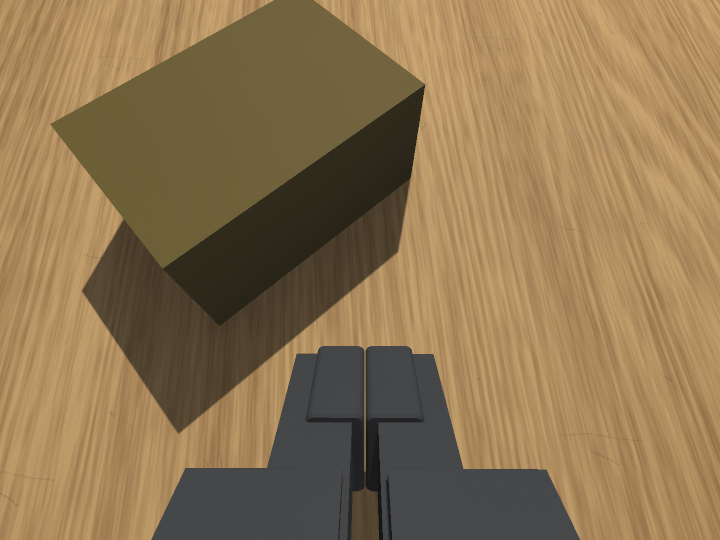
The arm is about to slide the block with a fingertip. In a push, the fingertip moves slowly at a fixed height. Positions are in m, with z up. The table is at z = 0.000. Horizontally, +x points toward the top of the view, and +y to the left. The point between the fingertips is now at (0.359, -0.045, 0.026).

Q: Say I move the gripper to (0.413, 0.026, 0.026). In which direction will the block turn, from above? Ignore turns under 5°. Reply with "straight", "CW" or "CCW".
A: CW

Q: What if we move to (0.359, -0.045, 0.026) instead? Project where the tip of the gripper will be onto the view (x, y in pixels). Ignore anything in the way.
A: (364, 377)

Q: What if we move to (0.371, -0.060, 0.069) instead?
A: (469, 237)
